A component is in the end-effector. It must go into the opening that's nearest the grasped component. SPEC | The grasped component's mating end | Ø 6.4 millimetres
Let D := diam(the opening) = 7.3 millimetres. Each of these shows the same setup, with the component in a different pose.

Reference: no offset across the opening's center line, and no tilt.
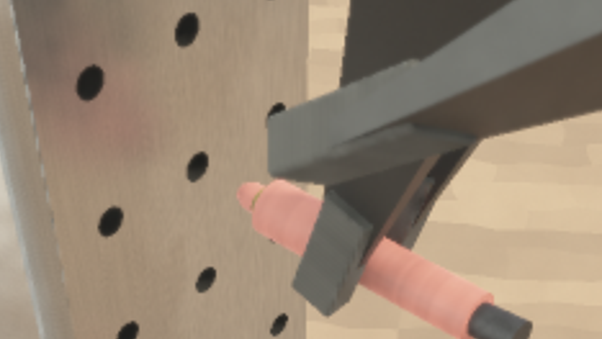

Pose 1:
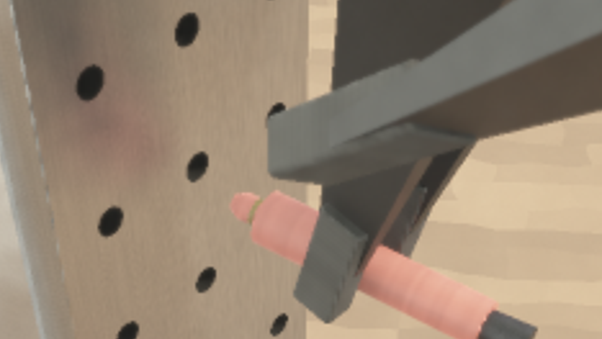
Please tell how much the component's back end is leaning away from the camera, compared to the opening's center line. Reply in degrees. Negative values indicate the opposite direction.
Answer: 12

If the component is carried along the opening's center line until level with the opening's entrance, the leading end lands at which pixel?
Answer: x=197, y=181

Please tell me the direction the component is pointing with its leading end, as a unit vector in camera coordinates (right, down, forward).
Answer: [-0.83, -0.47, 0.30]

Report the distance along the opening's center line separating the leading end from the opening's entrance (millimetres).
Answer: 12

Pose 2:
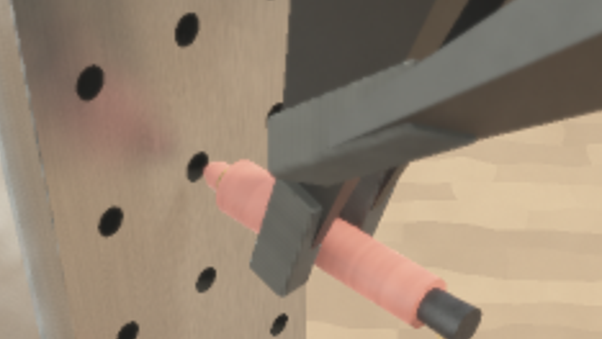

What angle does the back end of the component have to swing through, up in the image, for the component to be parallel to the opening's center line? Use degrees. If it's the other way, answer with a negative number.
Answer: 2

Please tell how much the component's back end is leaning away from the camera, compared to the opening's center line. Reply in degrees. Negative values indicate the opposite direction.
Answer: -2

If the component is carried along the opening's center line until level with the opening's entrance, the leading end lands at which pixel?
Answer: x=190, y=160

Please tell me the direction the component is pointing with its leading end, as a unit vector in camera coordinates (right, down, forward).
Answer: [-0.69, -0.52, 0.50]

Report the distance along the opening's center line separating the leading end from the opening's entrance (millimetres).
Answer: 6

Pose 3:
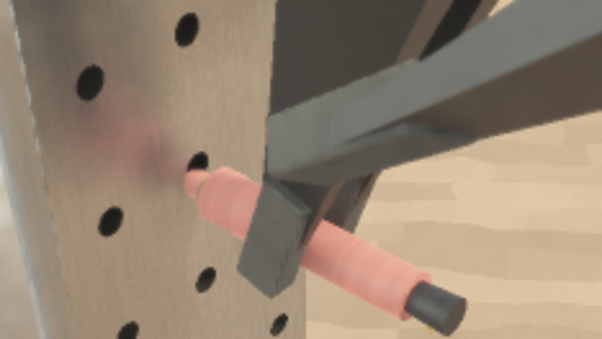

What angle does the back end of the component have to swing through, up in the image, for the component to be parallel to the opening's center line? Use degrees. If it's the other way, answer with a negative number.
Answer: -1

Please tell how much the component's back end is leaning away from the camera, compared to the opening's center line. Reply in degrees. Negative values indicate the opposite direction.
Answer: 1

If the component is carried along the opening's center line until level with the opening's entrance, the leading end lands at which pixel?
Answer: x=188, y=179

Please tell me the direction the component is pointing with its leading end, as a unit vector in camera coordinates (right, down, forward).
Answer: [-0.75, -0.47, 0.46]

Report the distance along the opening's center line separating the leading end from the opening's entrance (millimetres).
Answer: 0

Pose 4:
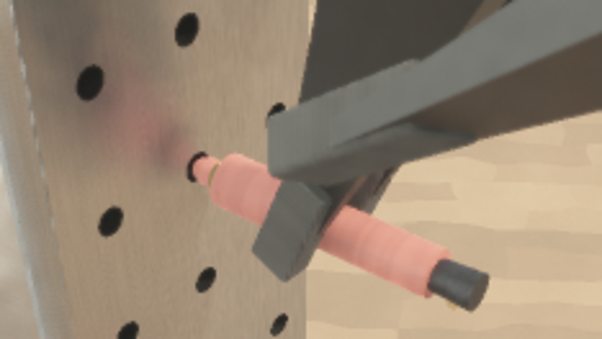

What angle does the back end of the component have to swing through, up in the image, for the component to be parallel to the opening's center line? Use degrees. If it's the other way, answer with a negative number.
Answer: -3

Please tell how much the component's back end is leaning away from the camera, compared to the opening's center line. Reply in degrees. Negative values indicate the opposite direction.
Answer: 4

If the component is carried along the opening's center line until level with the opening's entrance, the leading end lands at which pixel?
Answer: x=197, y=166

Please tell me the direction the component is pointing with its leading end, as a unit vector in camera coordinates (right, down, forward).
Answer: [-0.79, -0.44, 0.42]

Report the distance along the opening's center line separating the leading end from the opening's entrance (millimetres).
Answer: 0

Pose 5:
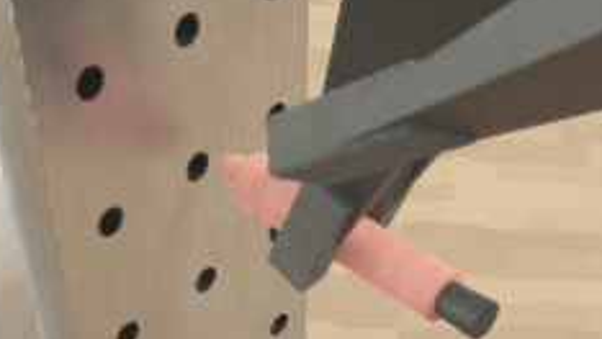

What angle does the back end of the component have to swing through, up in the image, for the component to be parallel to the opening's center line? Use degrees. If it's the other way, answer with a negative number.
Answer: 3

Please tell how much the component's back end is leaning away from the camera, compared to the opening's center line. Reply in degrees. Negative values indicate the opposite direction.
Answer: -2

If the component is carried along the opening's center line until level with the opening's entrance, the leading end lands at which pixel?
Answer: x=198, y=149

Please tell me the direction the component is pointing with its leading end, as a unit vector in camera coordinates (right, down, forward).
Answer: [-0.69, -0.53, 0.50]

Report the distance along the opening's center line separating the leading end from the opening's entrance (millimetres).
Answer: 8

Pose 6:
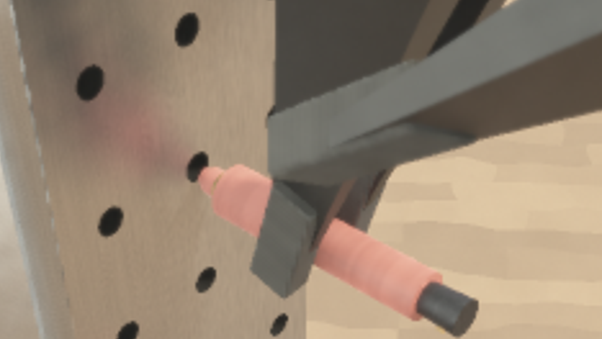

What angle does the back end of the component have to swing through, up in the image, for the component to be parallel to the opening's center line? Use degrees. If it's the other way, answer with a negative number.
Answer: 0

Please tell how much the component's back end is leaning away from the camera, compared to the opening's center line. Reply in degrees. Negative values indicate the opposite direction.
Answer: 0

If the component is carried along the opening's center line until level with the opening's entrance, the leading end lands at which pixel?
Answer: x=198, y=173

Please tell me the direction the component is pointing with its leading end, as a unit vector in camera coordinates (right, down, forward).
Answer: [-0.73, -0.49, 0.48]

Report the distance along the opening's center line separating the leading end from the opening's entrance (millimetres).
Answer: 2

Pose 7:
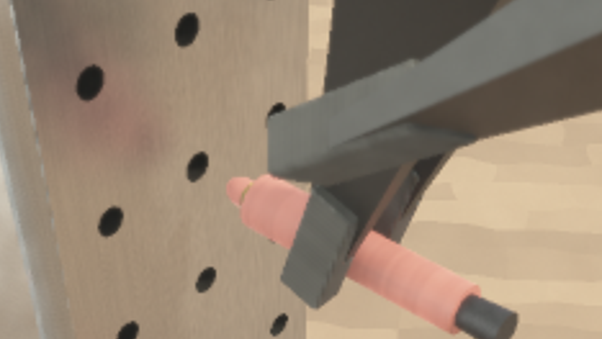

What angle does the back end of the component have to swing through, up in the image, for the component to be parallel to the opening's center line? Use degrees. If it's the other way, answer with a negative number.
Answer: 0

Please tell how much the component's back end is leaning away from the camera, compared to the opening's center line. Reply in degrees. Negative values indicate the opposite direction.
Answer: 0

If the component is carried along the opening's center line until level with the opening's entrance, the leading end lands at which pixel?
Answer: x=197, y=167

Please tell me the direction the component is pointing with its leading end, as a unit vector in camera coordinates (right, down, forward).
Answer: [-0.73, -0.49, 0.47]

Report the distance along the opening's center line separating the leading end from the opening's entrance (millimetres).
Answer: 11
